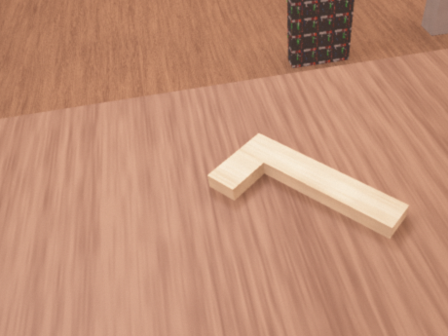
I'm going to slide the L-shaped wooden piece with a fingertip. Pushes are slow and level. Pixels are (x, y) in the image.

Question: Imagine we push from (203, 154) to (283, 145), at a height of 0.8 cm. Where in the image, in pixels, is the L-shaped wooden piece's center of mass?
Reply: (301, 179)

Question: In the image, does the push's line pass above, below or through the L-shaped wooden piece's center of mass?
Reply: Above it

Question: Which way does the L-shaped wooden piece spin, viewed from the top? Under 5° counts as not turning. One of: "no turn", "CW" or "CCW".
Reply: CW
